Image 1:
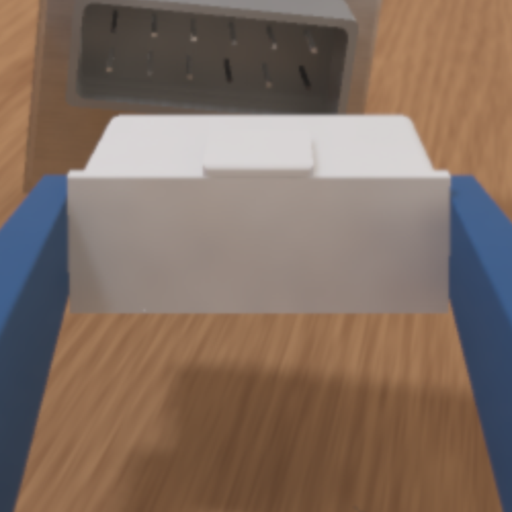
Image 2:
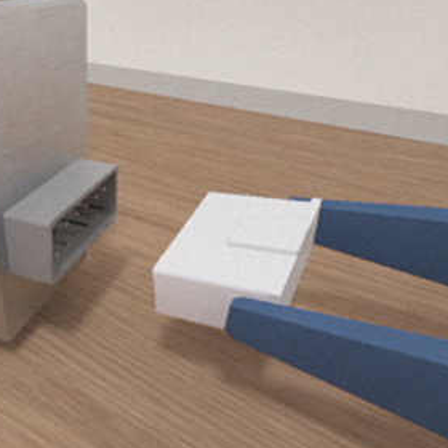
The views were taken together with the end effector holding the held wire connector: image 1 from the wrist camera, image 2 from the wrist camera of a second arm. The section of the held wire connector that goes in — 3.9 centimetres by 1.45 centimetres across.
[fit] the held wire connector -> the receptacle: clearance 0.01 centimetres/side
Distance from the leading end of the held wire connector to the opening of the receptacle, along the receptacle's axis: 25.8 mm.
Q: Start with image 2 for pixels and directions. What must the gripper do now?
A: Swing the held wire connector's rear end 3 deg toward the bottom of the picture and 8 deg to the far side, pivoting on its leading end. Twist it 7 deg clockwise, as seen from its rear end. Shift the held wire connector 2 mm toward the top of the picture and 8 mm to the near side. Then slide it straight in.
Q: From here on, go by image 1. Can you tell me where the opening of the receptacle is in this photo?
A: (212, 63)
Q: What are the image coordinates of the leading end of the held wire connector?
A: (260, 170)
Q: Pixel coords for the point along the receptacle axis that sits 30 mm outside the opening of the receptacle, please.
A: (222, 137)
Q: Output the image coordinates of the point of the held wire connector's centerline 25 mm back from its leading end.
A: (258, 234)
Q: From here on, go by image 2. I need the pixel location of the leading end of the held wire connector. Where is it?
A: (184, 249)
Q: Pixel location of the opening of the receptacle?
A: (87, 221)
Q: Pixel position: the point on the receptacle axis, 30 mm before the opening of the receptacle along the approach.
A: (197, 244)
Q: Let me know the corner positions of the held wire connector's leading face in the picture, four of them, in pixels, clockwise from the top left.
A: (209, 190), (208, 234), (155, 315), (151, 268)
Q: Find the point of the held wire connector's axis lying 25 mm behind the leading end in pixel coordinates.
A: (283, 266)
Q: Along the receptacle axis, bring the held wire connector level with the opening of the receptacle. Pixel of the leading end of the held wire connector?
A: (96, 230)
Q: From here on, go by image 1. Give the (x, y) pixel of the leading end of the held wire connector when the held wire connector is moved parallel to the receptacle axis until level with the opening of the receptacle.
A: (247, 102)
